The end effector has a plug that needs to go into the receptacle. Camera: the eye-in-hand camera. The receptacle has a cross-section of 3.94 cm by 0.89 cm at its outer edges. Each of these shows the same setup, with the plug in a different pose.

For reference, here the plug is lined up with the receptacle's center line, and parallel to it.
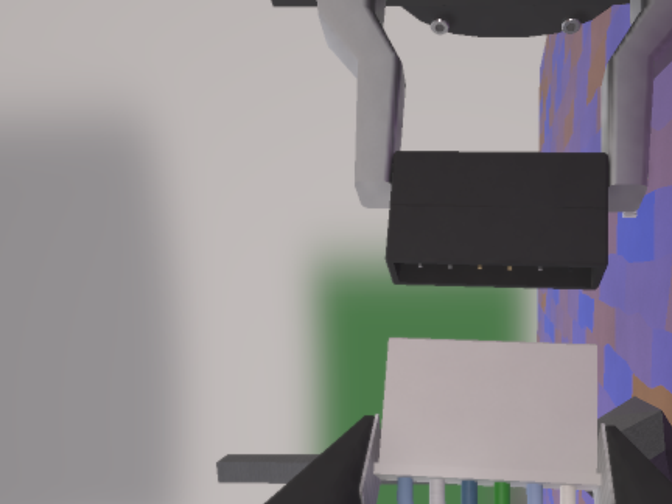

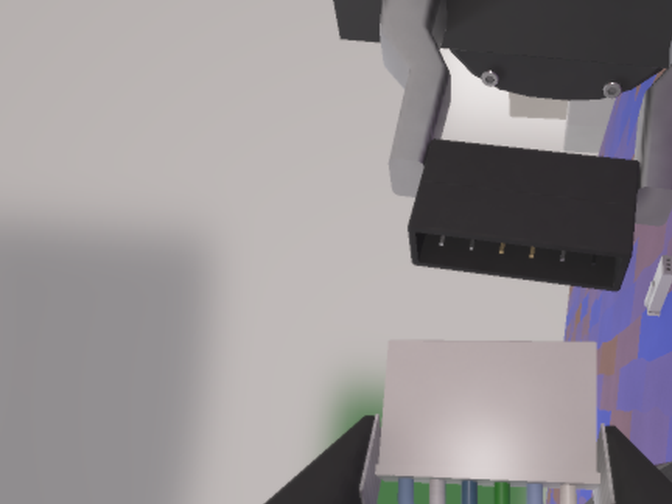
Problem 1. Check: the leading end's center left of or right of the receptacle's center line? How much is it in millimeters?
left, 1.5 mm
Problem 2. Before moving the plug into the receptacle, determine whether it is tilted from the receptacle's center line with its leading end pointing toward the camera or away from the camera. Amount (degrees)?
toward, 13°
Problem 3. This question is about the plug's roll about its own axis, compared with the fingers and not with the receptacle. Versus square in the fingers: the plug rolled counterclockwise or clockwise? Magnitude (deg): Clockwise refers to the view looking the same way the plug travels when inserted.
counterclockwise, 4°
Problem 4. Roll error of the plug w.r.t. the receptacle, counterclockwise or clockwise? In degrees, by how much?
counterclockwise, 4°
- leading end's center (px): [491, 347]

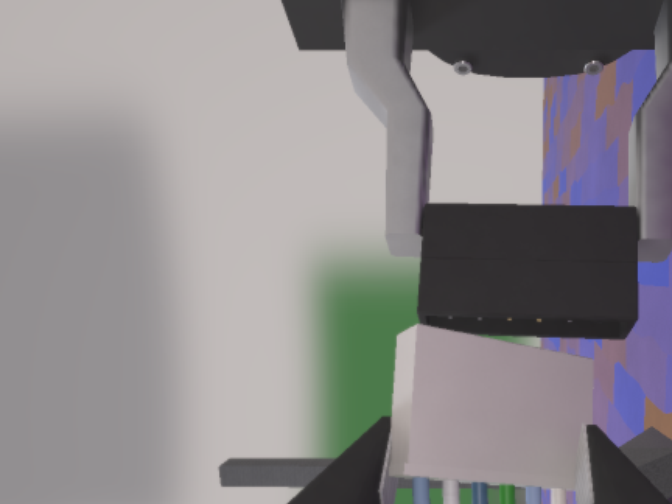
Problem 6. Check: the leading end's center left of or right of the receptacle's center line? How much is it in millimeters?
left, 4.8 mm
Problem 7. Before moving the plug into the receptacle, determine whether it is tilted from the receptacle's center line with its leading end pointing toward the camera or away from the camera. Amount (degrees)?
toward, 4°
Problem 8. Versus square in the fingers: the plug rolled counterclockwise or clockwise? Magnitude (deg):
clockwise, 31°
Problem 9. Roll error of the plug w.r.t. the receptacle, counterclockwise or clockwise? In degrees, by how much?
clockwise, 31°
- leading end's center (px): [499, 346]

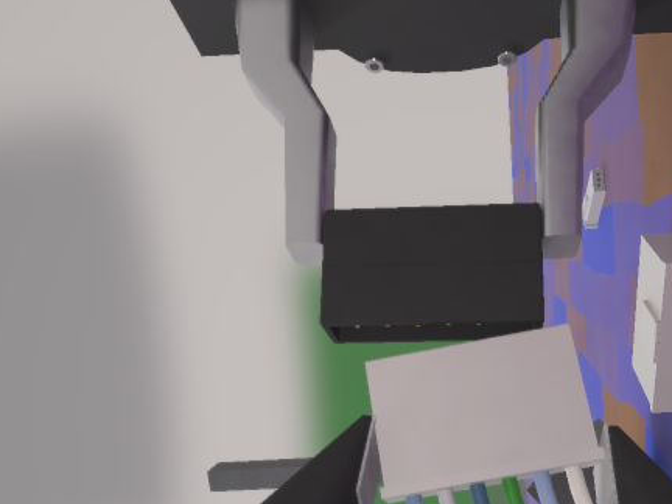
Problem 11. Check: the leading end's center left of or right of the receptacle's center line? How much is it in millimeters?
right, 6.6 mm
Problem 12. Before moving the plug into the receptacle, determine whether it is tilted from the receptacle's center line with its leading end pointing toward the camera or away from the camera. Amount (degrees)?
away, 1°
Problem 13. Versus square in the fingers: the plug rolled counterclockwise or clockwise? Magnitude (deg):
0°
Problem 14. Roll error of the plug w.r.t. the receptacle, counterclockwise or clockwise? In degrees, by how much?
0°
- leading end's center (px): [466, 349]

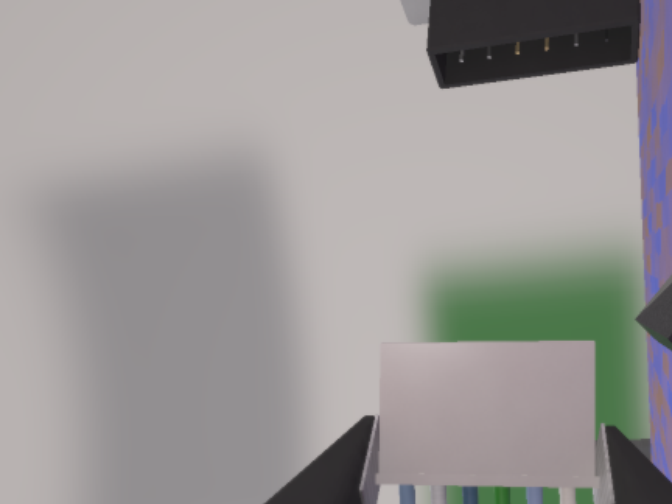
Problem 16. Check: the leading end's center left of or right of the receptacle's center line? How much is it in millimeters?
left, 6.8 mm
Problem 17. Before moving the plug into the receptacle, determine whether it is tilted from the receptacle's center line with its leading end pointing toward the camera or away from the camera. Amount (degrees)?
toward, 11°
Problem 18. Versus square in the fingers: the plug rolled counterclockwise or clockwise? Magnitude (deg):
counterclockwise, 2°
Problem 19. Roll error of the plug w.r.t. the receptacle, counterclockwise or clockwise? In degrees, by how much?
clockwise, 8°
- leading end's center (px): [486, 344]

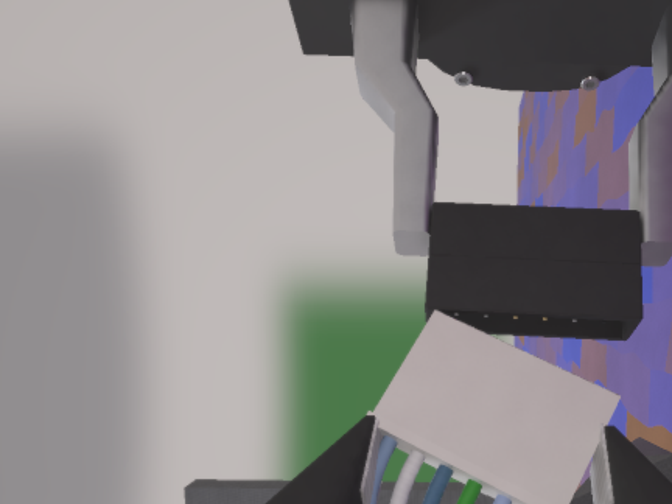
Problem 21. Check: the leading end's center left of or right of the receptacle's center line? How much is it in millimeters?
left, 1.1 mm
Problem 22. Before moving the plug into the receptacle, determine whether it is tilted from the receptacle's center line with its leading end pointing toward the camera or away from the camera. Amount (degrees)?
away, 6°
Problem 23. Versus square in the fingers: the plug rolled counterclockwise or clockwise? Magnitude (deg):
clockwise, 1°
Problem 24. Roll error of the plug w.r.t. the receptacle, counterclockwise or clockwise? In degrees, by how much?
counterclockwise, 3°
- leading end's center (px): [523, 359]

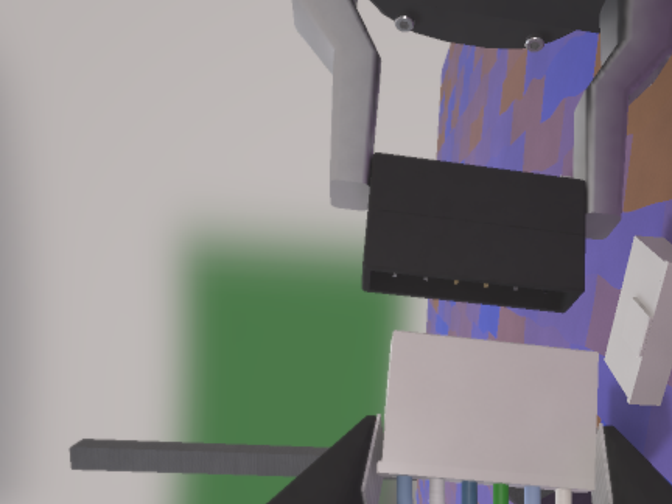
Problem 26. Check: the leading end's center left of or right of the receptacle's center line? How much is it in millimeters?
right, 4.9 mm
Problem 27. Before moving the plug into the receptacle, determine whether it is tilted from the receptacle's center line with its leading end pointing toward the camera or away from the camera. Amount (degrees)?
toward, 3°
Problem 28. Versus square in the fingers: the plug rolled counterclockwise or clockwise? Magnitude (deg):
clockwise, 11°
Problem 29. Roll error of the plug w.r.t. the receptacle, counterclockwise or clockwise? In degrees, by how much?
0°
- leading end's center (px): [493, 346]

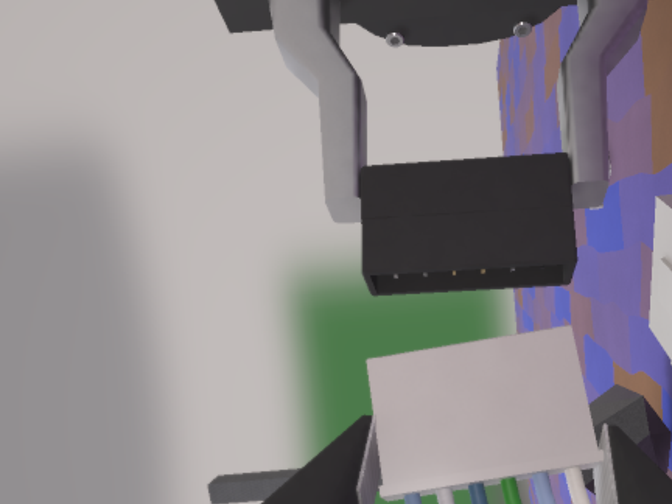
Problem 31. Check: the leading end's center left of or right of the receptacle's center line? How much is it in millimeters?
left, 0.7 mm
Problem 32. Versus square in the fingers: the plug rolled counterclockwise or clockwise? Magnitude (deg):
0°
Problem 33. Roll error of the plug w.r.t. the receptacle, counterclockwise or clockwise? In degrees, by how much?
0°
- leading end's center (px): [468, 348]
